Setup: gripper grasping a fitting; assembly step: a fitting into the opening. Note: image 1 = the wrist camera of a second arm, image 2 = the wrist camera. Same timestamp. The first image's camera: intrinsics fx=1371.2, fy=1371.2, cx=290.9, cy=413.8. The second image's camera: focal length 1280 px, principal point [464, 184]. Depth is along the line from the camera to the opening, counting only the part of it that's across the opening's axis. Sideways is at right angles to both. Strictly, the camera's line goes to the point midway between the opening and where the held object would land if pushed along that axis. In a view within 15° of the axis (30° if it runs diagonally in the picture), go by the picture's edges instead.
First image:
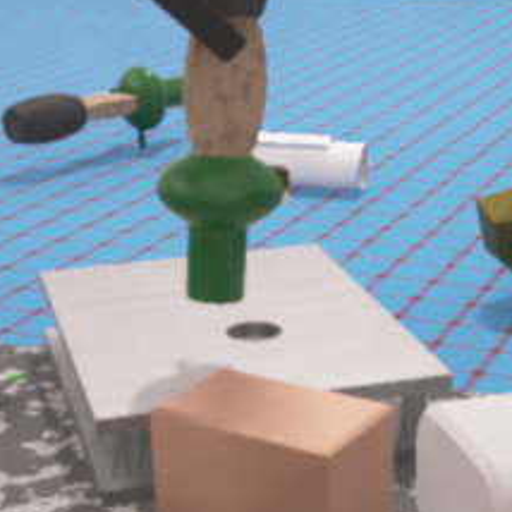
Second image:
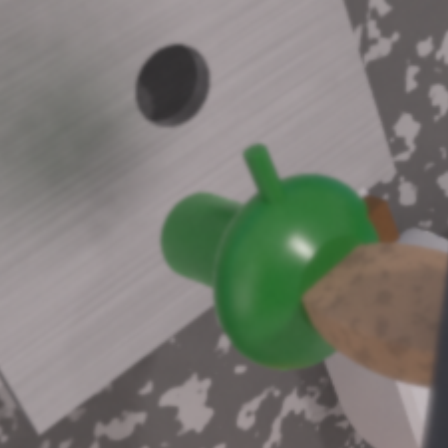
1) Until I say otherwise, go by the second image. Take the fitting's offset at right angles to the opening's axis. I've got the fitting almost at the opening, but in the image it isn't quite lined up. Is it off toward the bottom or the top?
bottom
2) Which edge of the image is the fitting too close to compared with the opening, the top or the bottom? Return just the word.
bottom
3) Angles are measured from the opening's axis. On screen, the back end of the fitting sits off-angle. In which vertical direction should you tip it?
Down
